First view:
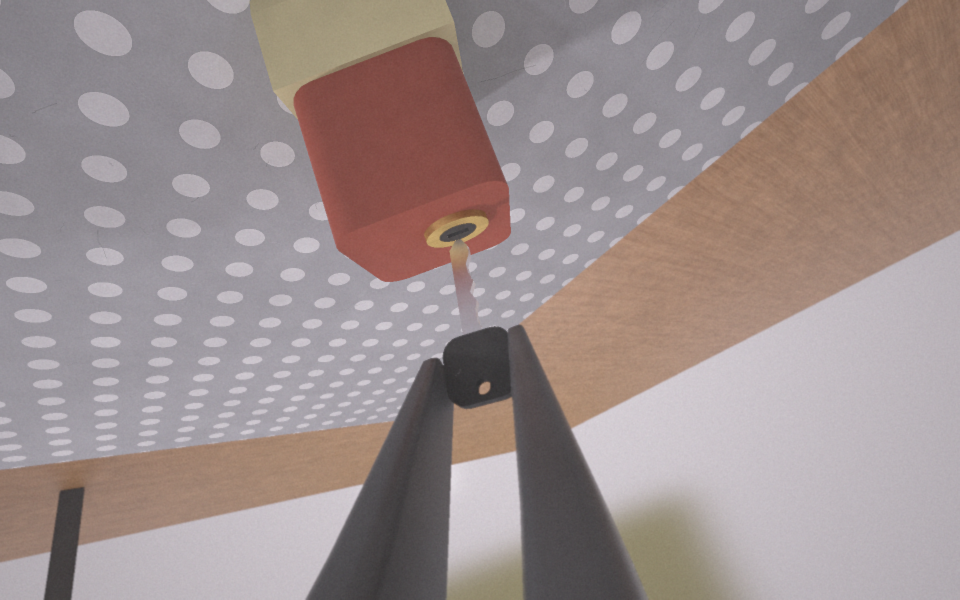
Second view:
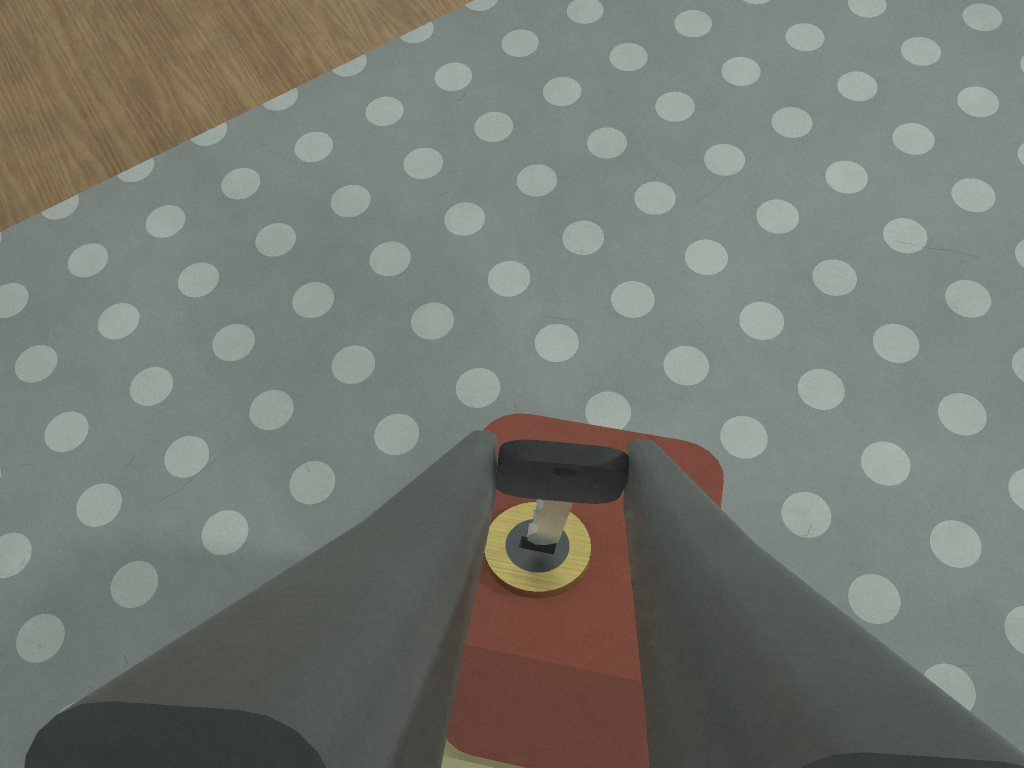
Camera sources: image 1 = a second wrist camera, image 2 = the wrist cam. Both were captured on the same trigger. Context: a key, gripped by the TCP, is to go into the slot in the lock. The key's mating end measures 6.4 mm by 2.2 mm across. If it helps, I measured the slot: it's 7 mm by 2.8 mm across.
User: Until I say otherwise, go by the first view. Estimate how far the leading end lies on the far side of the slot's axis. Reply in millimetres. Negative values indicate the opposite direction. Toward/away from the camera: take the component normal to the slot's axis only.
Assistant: -0.7
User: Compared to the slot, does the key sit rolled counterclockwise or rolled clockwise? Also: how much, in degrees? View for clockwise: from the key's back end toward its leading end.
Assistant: 9 deg counterclockwise
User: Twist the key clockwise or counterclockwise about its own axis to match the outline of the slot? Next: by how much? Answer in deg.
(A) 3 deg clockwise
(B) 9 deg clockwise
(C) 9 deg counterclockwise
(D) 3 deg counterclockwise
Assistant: B
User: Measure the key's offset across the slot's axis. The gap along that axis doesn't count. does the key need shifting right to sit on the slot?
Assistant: yes
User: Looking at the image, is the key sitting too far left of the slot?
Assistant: Yes
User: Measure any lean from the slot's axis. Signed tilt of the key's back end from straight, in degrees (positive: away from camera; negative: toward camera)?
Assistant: -20°
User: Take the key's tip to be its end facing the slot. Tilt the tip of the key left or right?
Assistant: Left
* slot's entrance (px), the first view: x=458, y=232
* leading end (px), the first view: x=459, y=242
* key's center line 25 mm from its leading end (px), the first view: x=471, y=311
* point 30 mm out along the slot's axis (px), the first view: x=490, y=321
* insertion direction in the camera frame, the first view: [-0.34, -0.92, 0.19]
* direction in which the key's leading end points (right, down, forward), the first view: [-0.16, -0.85, 0.51]
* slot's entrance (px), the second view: x=537, y=545
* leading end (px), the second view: x=540, y=539
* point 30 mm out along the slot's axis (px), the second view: x=540, y=445
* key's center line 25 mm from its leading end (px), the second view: x=551, y=503
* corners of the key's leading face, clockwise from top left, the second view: x=535, y=532, x=545, y=533, x=545, y=545, x=535, y=544
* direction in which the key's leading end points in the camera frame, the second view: [-0.05, 0.38, 0.93]
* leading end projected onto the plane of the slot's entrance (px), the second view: x=540, y=548
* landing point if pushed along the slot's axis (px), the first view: x=455, y=232
